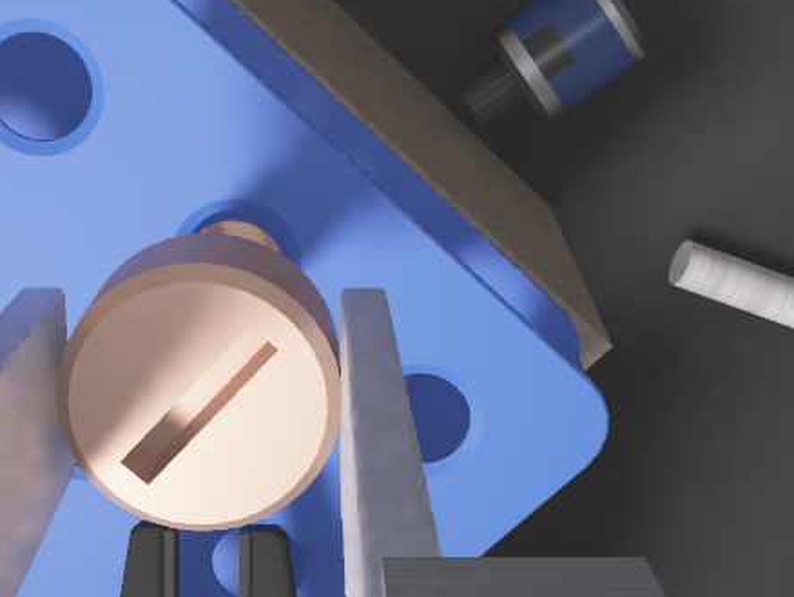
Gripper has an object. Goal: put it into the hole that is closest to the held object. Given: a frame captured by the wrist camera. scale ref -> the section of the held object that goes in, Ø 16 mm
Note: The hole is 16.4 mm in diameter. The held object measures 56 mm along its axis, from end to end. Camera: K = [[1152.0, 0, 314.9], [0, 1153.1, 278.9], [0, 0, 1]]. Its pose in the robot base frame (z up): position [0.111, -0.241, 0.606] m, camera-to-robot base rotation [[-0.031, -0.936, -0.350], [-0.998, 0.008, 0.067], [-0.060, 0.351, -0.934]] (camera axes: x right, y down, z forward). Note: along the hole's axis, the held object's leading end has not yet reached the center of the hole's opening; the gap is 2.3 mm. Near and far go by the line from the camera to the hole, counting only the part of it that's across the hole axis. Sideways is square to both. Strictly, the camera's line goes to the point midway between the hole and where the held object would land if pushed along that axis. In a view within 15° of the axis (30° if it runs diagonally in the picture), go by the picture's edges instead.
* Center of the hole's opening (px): (236, 262)
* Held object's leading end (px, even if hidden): (234, 268)
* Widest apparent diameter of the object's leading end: 95 px
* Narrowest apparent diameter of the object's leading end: 91 px
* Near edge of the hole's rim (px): (253, 215)
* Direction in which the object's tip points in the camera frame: [0.00, -0.27, 0.96]
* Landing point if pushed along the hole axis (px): (236, 263)

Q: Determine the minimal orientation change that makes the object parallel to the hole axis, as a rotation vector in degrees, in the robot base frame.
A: [-4, -5, 0]

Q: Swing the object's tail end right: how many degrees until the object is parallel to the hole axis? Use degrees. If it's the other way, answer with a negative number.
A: -1

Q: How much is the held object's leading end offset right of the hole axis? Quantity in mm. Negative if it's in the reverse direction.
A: +0.1

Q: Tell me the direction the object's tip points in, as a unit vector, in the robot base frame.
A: [-0.09, 0.06, -0.99]

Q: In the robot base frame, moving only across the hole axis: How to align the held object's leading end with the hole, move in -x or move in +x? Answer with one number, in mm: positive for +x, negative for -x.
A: +0.2

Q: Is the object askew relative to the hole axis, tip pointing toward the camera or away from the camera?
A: Away

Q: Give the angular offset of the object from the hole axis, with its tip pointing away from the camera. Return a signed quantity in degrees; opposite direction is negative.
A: +6
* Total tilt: 6°
